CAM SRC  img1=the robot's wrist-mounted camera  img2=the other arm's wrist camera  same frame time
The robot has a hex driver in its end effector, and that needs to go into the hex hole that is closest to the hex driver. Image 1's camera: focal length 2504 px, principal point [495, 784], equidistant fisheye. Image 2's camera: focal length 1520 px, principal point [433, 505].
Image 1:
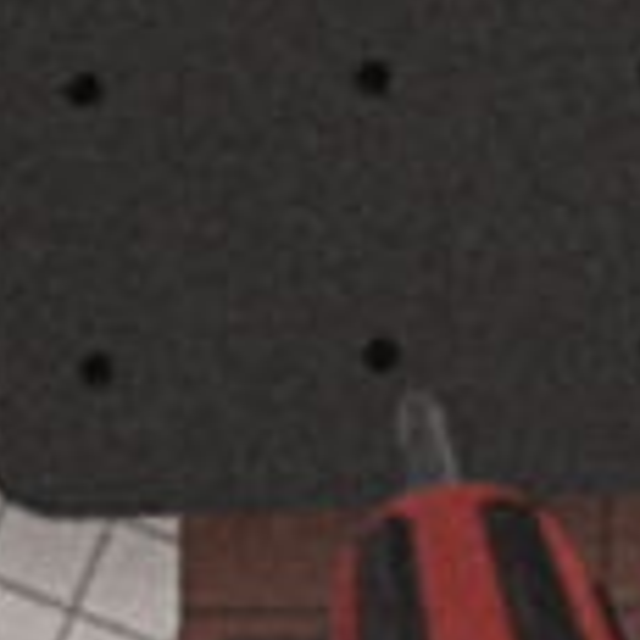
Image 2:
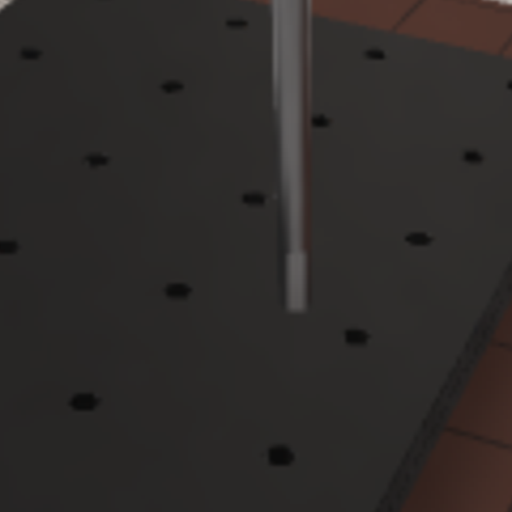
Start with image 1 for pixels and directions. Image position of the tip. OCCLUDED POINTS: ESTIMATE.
[417, 406]
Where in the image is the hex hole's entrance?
[381, 356]
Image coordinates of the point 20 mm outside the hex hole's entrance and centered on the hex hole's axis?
[399, 383]
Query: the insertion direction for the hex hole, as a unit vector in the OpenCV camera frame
[-0.14, -0.31, 0.94]
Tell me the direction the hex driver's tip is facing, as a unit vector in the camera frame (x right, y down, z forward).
[-0.06, -0.31, 0.95]
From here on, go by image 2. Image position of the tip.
[295, 303]
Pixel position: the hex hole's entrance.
[279, 455]
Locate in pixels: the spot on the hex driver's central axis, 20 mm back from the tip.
[293, 177]
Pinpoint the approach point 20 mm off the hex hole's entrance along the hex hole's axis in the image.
[281, 344]
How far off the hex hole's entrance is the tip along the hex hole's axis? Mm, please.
26.4 mm
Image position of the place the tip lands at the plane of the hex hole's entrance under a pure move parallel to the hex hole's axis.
[292, 452]
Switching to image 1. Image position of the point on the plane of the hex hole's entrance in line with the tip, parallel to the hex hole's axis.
[392, 368]
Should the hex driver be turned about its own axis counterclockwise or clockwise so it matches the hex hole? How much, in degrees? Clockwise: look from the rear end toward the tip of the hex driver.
Can't tell exactly from this view: probably between 16° clockwise and 19° counterclockwise. A closer look or another angle would help.
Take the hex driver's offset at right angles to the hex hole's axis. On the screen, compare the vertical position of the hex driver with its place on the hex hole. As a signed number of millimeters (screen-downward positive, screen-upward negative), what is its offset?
+1.4 mm
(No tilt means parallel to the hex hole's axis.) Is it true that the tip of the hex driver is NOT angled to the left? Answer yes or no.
yes
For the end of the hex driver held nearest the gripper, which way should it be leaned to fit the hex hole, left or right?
right
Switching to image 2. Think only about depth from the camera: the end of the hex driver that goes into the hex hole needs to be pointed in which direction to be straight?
Toward the camera
